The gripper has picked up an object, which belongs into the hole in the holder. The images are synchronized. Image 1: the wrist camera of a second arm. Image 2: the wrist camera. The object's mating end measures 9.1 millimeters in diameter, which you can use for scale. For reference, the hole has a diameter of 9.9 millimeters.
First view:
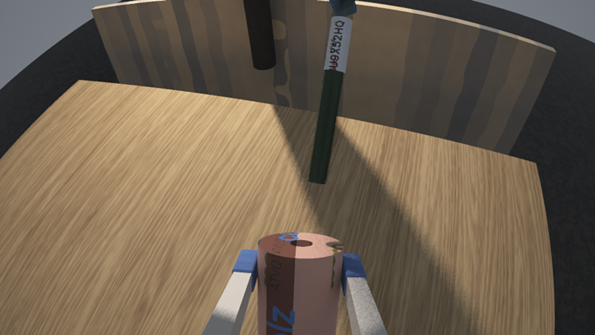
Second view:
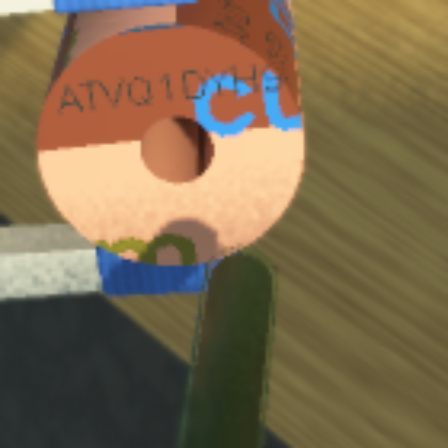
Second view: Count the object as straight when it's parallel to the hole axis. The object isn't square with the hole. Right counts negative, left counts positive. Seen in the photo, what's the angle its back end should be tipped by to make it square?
-4°
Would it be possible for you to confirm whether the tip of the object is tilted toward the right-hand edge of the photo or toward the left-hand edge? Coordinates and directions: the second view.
It is tilted toward the right-hand edge.
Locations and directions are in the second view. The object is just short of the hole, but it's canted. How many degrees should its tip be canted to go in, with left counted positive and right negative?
+4°
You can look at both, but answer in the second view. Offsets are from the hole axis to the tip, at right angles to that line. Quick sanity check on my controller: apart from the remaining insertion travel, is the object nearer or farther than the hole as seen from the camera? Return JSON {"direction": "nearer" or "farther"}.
{"direction": "farther"}
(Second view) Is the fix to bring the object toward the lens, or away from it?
Toward the lens, 4.3 mm.
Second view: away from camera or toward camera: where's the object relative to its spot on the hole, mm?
away from camera, 4.3 mm
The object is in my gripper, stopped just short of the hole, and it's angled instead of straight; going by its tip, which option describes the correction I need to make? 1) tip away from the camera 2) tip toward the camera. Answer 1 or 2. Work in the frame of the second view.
1
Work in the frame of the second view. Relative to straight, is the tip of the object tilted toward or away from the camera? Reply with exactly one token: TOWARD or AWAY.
TOWARD
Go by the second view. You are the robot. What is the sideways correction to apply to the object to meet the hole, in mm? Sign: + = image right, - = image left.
-8.7 mm
